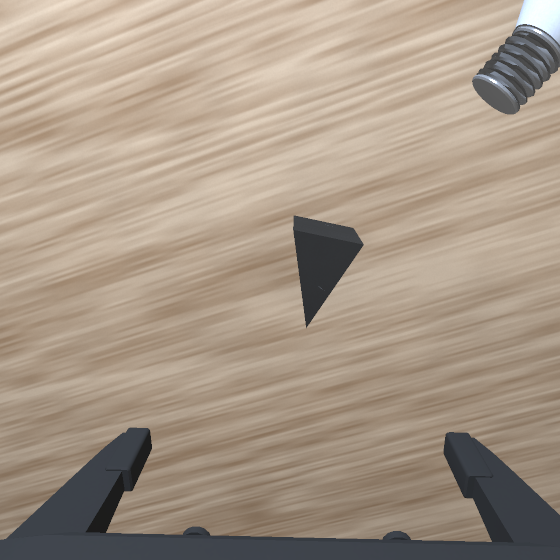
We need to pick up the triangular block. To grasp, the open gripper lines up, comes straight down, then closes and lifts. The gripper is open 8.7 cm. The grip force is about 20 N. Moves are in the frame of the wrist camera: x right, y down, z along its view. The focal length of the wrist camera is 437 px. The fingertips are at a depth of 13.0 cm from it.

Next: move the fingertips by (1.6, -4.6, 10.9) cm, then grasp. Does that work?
Yes.
